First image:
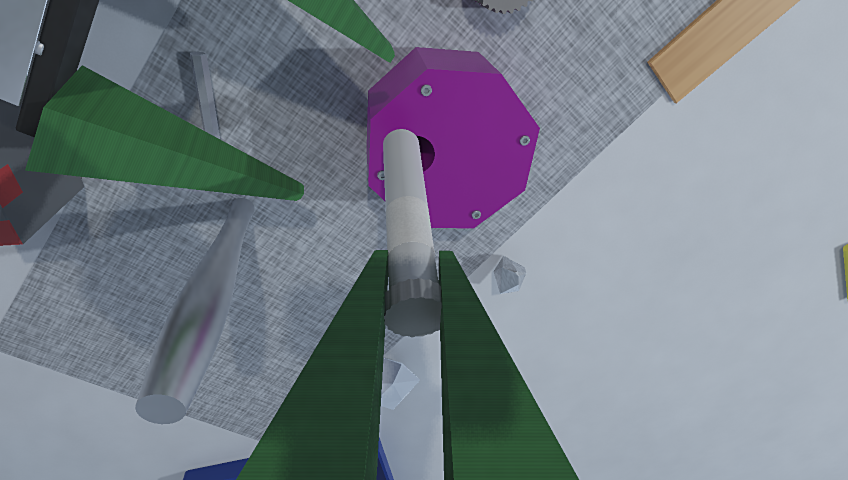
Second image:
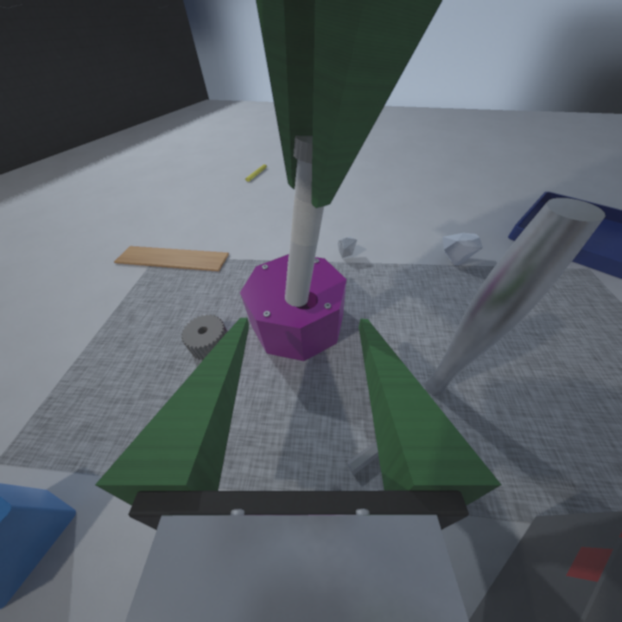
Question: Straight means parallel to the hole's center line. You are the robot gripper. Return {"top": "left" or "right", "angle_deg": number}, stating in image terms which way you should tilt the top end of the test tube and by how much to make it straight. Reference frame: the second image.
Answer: {"top": "left", "angle_deg": 10}
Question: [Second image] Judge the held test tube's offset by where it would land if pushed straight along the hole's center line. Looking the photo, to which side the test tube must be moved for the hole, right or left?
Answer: Right
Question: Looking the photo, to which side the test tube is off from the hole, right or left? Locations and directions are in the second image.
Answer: Left
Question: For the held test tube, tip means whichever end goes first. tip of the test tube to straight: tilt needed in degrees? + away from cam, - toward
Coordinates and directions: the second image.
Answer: +4°
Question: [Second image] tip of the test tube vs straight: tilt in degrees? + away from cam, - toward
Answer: -4°
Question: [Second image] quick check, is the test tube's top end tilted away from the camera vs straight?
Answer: yes
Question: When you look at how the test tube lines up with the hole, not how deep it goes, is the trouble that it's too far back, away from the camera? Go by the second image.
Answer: No
